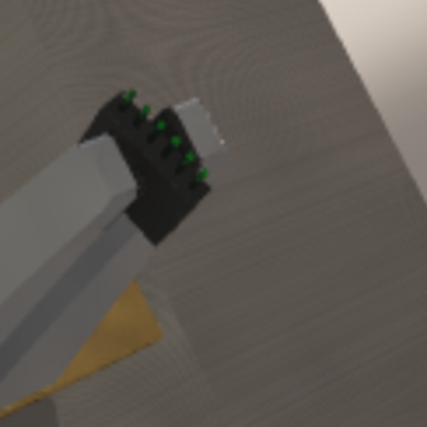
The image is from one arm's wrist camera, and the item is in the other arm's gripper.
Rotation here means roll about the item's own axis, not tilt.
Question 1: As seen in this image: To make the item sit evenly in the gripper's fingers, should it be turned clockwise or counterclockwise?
Clockwise
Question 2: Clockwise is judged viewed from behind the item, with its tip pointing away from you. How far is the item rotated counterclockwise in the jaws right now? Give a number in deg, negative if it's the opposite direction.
-15.3
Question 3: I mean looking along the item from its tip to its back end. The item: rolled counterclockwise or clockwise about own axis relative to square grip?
Counterclockwise
